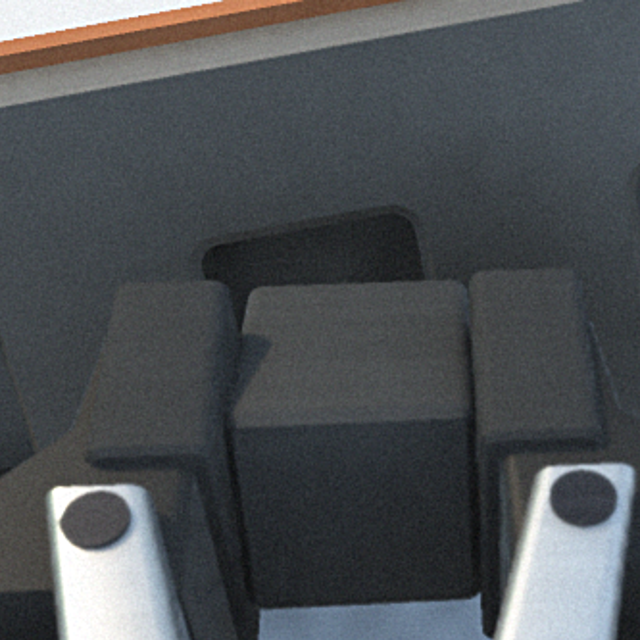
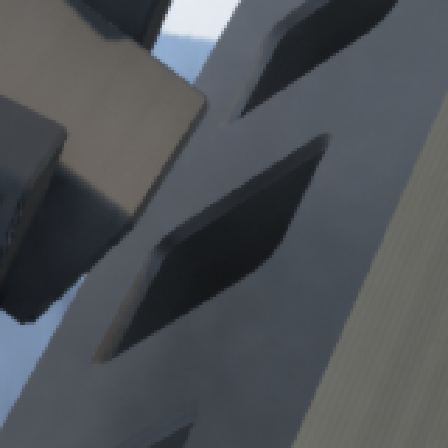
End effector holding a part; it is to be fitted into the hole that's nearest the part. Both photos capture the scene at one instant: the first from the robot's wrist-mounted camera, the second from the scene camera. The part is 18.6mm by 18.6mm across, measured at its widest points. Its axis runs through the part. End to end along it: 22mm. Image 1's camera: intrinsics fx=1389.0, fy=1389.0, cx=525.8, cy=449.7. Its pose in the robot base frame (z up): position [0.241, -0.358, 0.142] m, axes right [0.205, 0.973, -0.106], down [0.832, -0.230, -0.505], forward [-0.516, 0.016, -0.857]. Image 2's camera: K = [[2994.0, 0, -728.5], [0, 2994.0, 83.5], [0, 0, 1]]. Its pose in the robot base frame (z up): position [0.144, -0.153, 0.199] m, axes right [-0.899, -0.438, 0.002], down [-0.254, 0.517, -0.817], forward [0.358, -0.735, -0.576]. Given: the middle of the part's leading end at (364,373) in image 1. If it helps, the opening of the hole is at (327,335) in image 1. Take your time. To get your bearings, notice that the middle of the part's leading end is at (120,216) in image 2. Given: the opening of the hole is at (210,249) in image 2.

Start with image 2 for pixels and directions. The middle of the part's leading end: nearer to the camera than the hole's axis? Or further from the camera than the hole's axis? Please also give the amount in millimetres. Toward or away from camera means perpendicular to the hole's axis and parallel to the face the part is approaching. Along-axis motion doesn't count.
2.1 mm nearer

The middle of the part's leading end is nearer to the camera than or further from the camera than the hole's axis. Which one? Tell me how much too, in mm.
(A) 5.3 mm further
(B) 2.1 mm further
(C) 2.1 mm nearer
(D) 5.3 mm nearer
C

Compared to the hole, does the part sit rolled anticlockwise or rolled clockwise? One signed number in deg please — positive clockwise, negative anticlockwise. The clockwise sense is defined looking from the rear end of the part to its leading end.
9

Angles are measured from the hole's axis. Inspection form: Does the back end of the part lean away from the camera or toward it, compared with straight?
The back end leans 6° away from the camera.

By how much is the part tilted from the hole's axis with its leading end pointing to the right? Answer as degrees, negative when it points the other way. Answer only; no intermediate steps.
8

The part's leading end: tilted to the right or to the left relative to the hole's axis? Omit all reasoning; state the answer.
Right
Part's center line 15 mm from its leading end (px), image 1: (360,466)
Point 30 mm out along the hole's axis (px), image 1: (295,463)
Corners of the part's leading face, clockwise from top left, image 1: (258,291), (457,283), (463,448), (278,456)
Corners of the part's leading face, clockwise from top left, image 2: (108,206), (210,106), (134,227), (31,325)
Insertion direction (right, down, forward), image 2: [0.70, 0.71, 0.01]
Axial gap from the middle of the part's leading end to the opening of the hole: 7.9 mm
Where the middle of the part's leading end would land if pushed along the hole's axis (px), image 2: (185,281)
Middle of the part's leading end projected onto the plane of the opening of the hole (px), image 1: (369,344)
